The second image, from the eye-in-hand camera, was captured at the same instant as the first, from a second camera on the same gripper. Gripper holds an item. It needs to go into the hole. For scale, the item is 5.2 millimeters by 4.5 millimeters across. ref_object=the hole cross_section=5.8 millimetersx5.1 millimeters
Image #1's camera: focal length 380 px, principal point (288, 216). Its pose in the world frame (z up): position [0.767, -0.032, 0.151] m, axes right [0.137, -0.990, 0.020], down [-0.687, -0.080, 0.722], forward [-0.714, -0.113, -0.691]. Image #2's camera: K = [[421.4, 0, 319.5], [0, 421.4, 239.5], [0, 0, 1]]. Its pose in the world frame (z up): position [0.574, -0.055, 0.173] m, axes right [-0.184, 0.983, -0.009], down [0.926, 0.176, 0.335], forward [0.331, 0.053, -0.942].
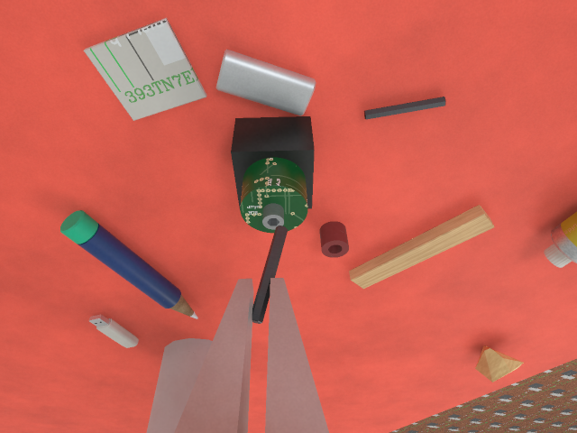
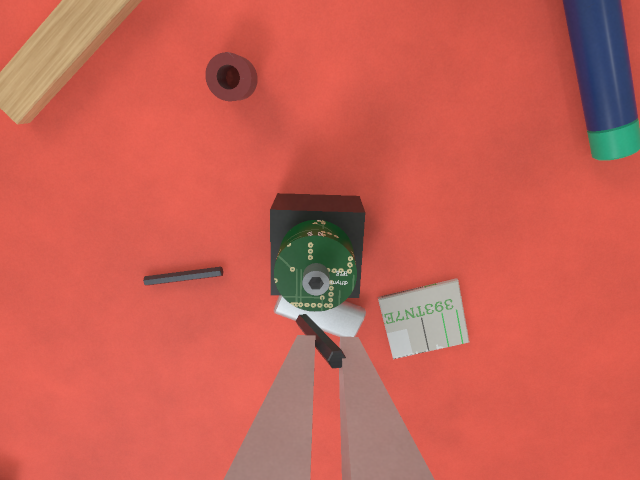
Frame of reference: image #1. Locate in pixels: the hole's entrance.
(273, 222)
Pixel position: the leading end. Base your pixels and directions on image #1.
(282, 227)
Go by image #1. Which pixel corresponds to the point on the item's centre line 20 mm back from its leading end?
(269, 272)
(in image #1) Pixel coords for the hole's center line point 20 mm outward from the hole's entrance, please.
(272, 257)
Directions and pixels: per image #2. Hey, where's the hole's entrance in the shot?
(316, 283)
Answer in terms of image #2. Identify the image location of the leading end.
(302, 320)
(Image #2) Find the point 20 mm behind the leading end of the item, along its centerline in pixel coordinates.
(317, 337)
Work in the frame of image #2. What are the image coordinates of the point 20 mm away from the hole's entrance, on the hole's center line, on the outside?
(314, 310)
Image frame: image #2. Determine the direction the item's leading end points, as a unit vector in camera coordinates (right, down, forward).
[-0.26, -0.07, 0.96]
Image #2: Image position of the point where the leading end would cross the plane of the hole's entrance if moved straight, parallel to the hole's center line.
(304, 304)
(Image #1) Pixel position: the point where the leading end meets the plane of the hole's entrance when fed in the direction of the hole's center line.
(281, 208)
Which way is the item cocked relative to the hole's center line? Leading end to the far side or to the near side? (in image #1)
Near side
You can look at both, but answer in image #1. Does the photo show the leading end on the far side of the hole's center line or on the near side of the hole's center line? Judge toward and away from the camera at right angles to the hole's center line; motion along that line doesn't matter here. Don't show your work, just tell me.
Near side
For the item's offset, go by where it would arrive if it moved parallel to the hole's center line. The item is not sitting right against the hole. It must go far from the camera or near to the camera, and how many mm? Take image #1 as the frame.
Far from the camera, by 9 mm.
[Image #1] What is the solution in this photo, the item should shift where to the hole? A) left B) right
A
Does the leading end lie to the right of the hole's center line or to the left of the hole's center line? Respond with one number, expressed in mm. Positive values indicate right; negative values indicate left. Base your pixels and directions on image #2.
-4
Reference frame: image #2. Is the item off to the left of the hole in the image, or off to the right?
It's off to the left.
